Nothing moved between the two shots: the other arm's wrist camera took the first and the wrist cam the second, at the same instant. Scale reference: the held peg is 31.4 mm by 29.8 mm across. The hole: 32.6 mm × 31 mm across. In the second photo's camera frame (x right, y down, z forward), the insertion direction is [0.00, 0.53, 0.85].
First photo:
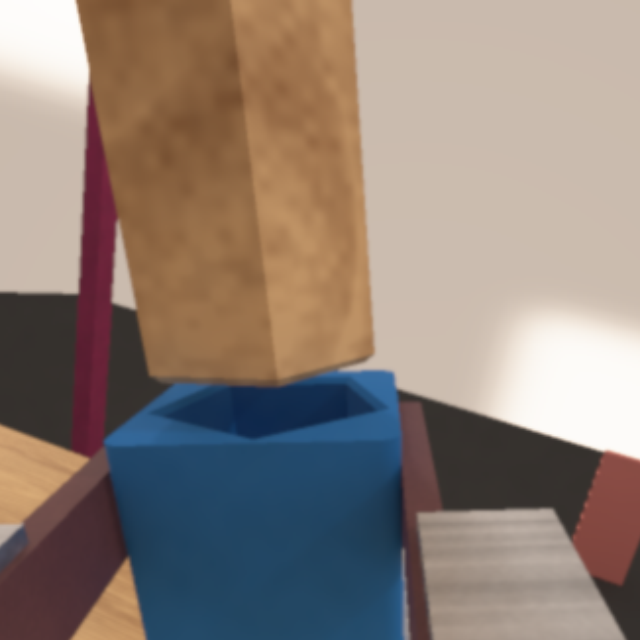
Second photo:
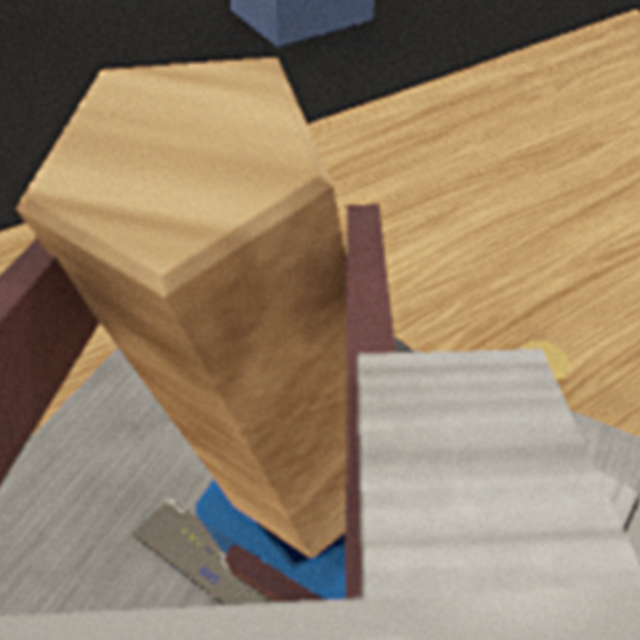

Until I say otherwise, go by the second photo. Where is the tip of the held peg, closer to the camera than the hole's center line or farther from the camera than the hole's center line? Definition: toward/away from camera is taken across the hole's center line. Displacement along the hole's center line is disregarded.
closer

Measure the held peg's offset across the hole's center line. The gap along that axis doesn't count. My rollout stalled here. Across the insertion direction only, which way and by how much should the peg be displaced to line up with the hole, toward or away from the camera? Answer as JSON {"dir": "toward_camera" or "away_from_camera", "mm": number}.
{"dir": "away_from_camera", "mm": 0.7}

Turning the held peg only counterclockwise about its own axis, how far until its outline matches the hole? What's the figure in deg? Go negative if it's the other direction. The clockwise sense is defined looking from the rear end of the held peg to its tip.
-16

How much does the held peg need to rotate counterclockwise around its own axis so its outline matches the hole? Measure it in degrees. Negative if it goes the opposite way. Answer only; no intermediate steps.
-16

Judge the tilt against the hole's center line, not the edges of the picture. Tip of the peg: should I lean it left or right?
Left.

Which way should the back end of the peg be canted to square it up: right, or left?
It should be canted right.
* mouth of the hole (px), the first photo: [275, 400]
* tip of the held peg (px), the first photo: [265, 366]
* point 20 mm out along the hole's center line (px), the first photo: [262, 263]
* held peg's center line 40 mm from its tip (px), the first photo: [224, 52]
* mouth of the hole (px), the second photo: [317, 483]
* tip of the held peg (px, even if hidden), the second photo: [312, 478]
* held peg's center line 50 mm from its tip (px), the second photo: [268, 371]
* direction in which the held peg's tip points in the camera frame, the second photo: [0.04, 0.51, 0.86]
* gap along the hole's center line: 5.3 mm
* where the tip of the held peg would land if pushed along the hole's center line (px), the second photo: [315, 487]
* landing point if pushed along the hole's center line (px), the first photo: [269, 400]
